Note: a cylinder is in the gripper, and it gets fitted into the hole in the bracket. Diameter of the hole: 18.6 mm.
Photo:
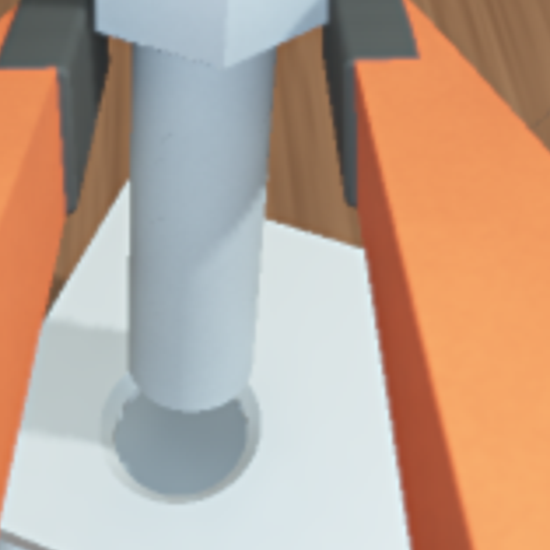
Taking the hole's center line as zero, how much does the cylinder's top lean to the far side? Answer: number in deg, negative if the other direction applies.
+6
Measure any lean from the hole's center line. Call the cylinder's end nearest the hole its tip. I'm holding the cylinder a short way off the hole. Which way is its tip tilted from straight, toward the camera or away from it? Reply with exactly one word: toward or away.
toward
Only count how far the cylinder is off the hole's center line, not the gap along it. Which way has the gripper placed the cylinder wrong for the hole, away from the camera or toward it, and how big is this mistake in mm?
Away from the camera, 4.8 mm.
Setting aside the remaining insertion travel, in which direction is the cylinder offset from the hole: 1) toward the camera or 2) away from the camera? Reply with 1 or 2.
2
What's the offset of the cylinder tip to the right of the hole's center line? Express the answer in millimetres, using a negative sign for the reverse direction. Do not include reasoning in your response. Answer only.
+2.1
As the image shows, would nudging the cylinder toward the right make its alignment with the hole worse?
Yes
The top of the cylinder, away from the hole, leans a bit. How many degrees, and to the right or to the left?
5° to the right
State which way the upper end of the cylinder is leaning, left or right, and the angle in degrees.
Right, 5 degrees
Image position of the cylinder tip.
(190, 357)
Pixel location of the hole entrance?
(180, 424)
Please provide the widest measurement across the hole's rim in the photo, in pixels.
135
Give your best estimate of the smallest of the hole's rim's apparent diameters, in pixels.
123
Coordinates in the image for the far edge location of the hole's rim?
(175, 364)
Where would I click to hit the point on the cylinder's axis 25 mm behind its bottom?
(196, 222)
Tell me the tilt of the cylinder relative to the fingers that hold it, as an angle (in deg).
76
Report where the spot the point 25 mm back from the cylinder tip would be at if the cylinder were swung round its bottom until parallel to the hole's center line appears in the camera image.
(181, 240)
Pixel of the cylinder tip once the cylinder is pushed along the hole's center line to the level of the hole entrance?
(192, 391)
